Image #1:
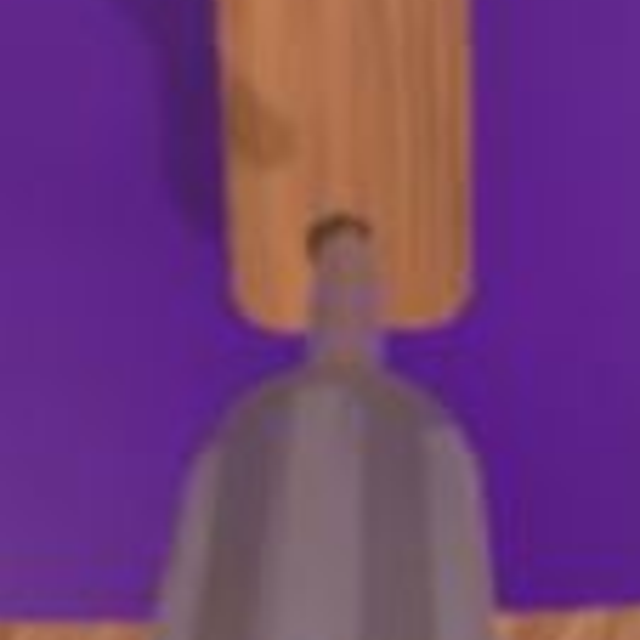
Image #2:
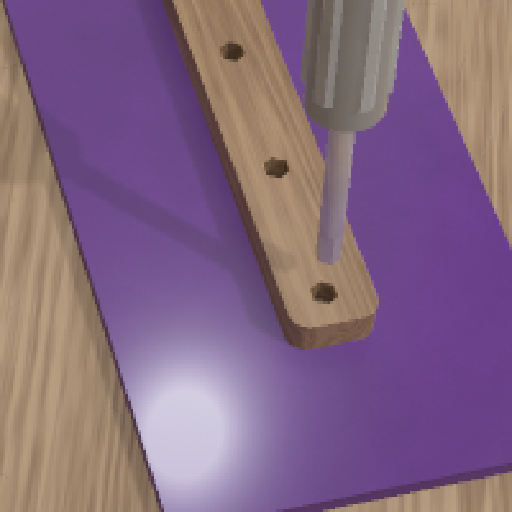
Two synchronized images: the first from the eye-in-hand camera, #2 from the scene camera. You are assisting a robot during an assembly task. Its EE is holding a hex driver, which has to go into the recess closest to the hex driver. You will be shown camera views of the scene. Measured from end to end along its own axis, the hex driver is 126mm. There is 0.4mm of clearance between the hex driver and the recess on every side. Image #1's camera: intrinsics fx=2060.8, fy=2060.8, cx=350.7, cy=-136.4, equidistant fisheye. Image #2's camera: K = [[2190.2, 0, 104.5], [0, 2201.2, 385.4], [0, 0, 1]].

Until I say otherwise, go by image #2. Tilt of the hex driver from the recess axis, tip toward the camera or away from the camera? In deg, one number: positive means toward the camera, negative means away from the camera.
+6
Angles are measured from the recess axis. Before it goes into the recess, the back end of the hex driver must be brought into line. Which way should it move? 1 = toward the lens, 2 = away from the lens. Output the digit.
1
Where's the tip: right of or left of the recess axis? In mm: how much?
0.9 mm left
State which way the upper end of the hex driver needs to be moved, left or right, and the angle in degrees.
Right, 4 degrees
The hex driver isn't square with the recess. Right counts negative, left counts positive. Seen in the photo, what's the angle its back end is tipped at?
4°
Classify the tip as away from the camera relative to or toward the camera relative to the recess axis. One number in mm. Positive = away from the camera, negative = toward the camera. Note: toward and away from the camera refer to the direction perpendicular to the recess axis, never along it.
+3.7
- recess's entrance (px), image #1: (340, 244)
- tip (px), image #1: (347, 257)
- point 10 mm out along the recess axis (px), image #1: (340, 288)
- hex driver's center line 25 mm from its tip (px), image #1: (343, 348)
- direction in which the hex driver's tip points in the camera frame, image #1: [0.01, -0.14, 0.99]
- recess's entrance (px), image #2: (323, 292)
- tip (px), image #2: (327, 257)
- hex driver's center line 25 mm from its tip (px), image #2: (335, 189)
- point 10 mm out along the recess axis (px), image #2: (328, 270)
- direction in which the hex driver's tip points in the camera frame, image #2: [0.00, 0.65, 0.76]
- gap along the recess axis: 10.6 mm
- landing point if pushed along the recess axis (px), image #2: (322, 281)
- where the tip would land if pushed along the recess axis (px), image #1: (347, 212)
